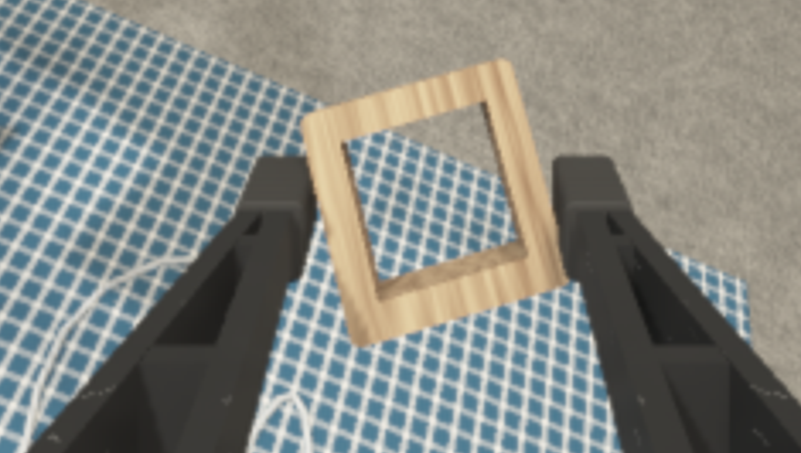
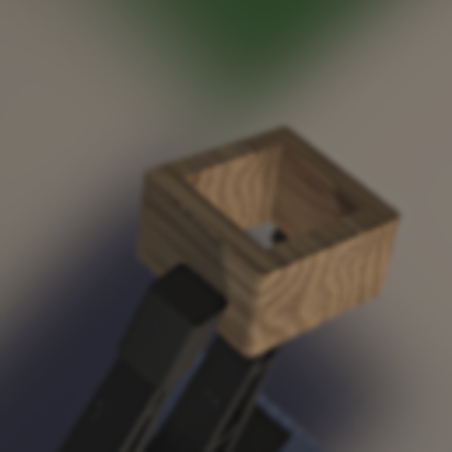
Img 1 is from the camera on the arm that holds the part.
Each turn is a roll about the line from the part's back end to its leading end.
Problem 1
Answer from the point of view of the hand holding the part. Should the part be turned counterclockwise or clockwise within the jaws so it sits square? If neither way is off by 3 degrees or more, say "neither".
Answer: Clockwise
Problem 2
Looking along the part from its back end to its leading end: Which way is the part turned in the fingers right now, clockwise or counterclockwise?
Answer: Counterclockwise
